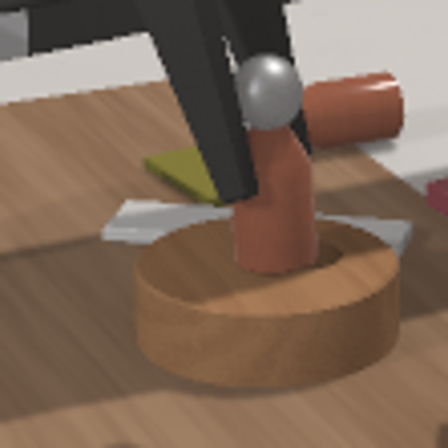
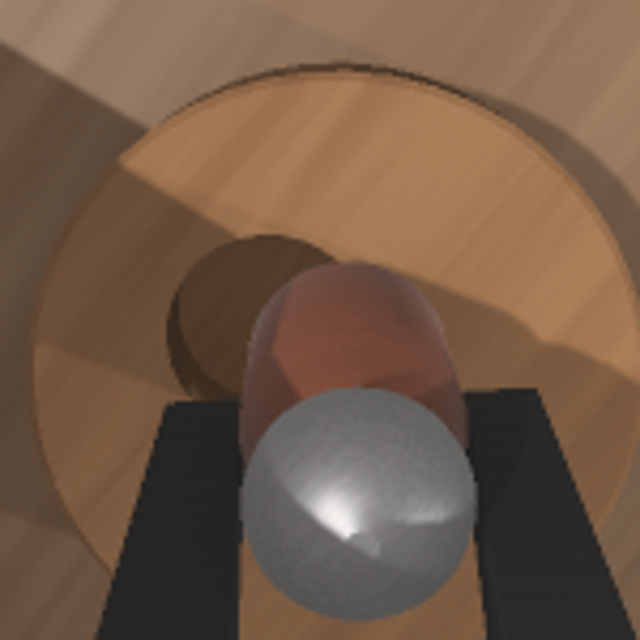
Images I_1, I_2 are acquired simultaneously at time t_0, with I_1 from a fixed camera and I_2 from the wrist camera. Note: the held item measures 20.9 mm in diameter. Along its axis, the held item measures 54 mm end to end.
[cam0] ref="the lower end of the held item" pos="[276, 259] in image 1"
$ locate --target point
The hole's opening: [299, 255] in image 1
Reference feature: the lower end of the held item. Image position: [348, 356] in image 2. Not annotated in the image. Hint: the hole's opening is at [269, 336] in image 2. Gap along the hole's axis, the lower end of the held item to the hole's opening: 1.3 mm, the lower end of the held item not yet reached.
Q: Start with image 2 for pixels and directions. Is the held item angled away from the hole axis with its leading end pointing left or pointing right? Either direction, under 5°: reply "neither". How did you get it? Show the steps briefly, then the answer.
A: Leading end at [348, 356]
50 mm back along its center line: [360, 530]
If it were straight, that would be at [356, 506]
The difference has a component of 4.4 px right
At about 13.14 px/mm, that's 4.4 / 13.14 = 0.3 mm
Its tail end leans asin(0.3 / 50) = 0° that way
Answer: neither
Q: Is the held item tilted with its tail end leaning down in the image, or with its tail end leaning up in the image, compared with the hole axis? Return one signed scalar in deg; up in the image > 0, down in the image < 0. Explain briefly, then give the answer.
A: Leading end at [348, 356]
50 mm back along its center line: [360, 530]
If it were straight, that would be at [356, 506]
The difference has a component of 24.3 px down in the image
At about 12.33 px/mm, that's 24.3 / 12.33 = 2.0 mm
Its tail end leans asin(2.0 / 50) = 2° that way, so its leading end points up in the image
Answer: -2
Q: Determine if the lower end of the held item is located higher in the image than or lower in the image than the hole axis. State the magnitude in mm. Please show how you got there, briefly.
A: Leading end at [348, 356], hole at [269, 336]
Gap along the axis ≈ 1.3 mm
Pushed straight in, it lands at [348, 353]
Its miss has a component of 17.7 px down in the image
Scale that way ≈ 9.11 px/mm
Offset = 17.7 / 9.11 = 1.9 mm
Answer: lower, 1.9 mm
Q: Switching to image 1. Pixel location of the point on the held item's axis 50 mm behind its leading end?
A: [264, 70]
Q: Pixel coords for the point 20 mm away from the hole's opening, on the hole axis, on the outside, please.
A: [298, 181]
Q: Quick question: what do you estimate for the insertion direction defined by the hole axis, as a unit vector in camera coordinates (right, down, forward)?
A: [0.03, 0.94, 0.33]
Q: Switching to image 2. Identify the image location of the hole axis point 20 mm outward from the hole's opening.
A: [261, 382]
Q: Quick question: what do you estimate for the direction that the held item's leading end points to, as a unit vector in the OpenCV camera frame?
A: [-0.07, -0.15, 0.99]
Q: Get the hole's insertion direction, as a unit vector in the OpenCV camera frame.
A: [-0.06, -0.12, 0.99]
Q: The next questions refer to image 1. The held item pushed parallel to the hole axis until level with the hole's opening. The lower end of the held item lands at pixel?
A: [276, 264]
